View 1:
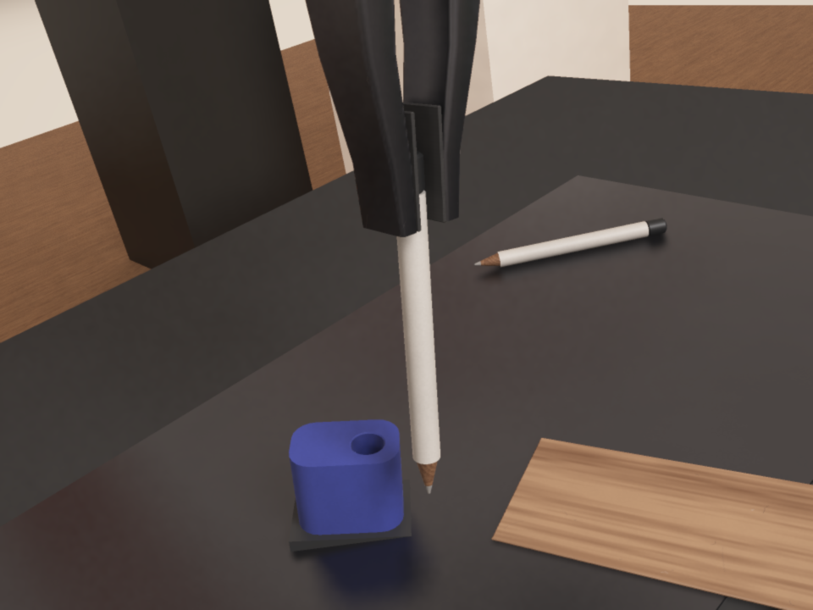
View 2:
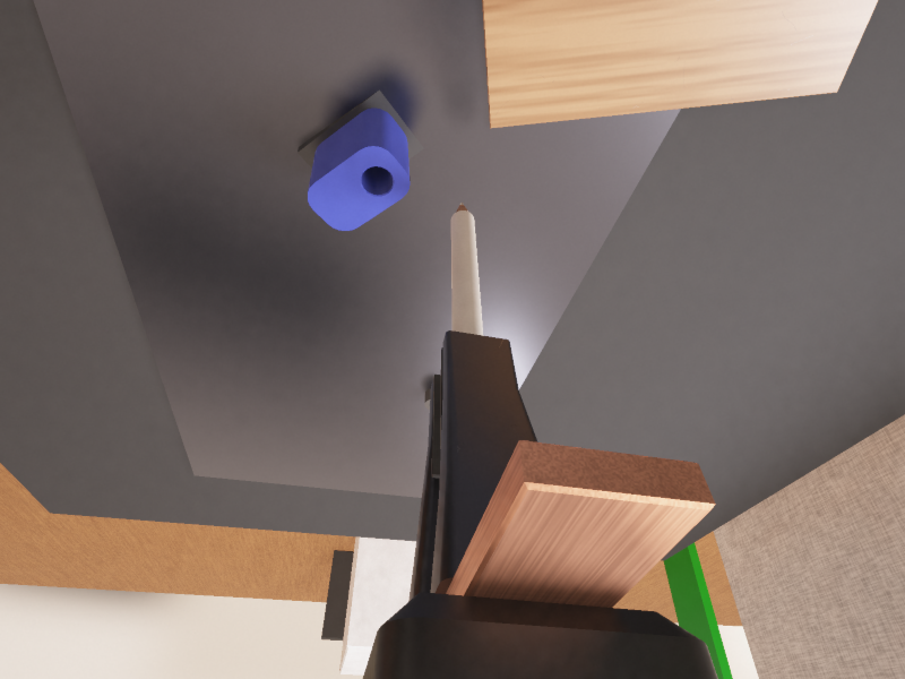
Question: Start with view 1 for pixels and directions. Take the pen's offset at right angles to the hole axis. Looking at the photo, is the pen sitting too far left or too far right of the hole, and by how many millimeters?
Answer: Too far right, 20.6 mm

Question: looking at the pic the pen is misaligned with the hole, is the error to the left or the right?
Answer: to the right

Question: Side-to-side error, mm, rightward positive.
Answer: 20.6 mm

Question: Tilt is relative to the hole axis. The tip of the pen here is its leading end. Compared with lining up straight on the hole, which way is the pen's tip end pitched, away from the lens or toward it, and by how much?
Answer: Toward the lens, 7°

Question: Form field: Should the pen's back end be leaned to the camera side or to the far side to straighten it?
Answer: The back end should be leaned 7° to the camera side.

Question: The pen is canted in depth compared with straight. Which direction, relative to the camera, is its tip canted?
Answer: Toward the camera

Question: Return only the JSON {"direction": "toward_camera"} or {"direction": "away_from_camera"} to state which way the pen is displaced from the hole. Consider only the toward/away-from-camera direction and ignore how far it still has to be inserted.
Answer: {"direction": "toward_camera"}
